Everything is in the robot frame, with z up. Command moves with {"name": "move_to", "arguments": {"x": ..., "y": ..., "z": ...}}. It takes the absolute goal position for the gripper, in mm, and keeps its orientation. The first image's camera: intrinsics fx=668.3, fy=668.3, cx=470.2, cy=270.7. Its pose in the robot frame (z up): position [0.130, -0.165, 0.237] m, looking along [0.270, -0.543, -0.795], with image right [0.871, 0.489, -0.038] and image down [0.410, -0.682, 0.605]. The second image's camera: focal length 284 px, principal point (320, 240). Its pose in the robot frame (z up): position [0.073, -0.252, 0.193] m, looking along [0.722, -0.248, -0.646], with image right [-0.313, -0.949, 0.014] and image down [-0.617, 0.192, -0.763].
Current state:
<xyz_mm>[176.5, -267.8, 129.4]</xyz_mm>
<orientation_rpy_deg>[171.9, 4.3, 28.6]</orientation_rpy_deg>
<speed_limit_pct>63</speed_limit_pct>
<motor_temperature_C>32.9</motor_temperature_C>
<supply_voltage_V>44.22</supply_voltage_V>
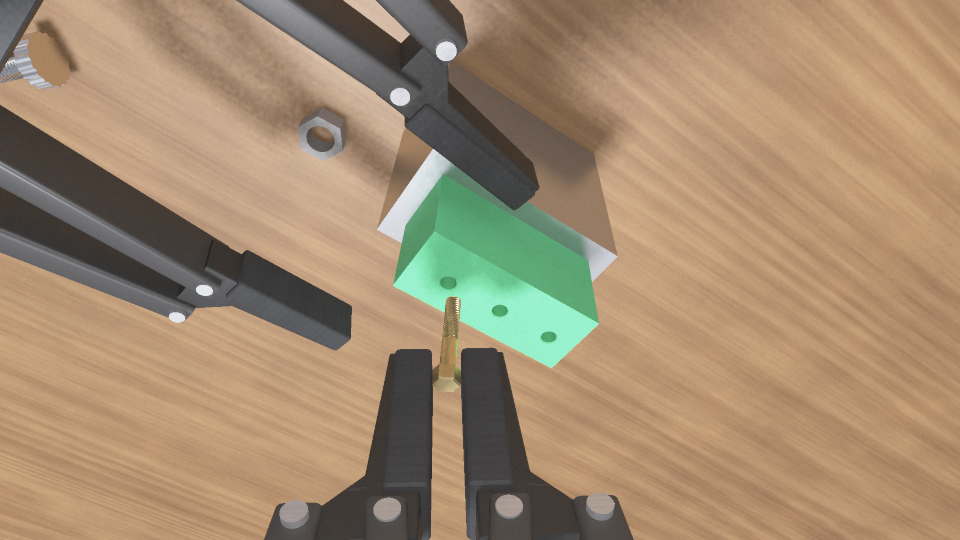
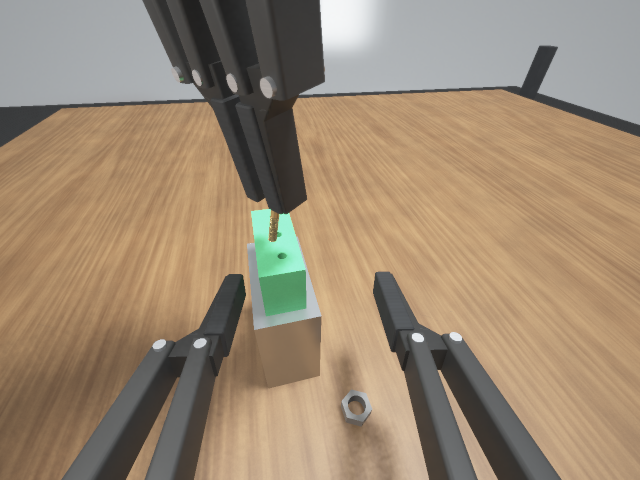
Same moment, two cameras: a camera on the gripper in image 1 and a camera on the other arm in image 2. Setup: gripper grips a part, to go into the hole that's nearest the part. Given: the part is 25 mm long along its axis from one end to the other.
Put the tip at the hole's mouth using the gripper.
{"name": "move_to", "arguments": {"x": 176.2, "y": -271.5, "z": 118.8}}
